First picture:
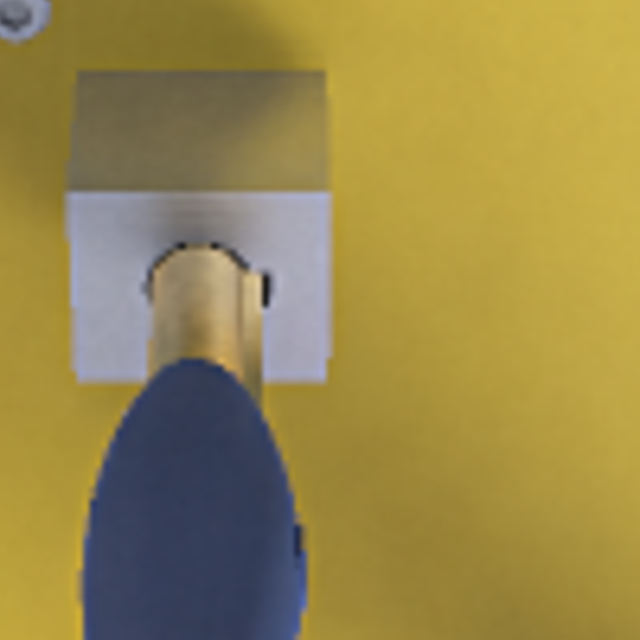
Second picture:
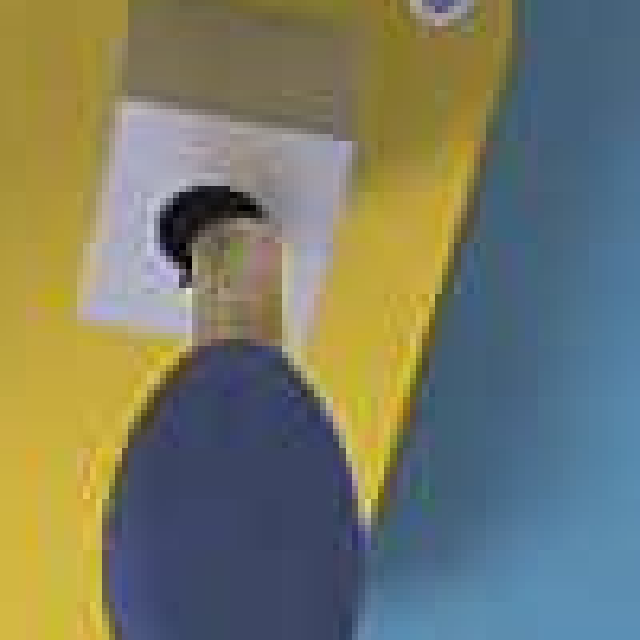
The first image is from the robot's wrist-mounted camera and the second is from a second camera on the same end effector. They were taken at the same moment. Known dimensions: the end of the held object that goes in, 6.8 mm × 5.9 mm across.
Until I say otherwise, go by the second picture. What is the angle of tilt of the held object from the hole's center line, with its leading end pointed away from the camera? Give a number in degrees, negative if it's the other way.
0
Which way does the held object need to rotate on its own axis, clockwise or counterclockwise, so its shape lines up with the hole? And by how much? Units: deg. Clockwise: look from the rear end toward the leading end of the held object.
Clockwise, 3°
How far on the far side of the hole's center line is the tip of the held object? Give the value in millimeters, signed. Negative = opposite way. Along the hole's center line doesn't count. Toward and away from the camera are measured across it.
0
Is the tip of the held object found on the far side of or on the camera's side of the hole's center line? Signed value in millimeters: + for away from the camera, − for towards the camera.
0
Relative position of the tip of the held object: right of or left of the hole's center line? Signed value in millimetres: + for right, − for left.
2
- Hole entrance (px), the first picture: [200, 288]
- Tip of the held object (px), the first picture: [198, 284]
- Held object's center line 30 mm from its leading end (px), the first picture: [191, 591]
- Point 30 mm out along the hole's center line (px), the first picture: [193, 593]
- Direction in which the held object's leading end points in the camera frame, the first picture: [0.00, -0.67, 0.74]
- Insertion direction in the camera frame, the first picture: [0.00, -0.68, 0.74]
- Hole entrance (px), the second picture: [212, 232]
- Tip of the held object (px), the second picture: [239, 255]
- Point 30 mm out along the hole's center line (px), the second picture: [199, 535]
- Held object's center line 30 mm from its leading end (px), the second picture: [233, 566]
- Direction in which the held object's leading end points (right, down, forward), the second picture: [-0.01, -0.68, 0.73]
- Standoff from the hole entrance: 2 mm
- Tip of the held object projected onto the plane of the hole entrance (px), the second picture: [239, 236]
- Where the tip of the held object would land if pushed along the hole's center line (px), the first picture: [199, 265]
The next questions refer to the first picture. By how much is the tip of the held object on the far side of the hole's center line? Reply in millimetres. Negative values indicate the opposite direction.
-2
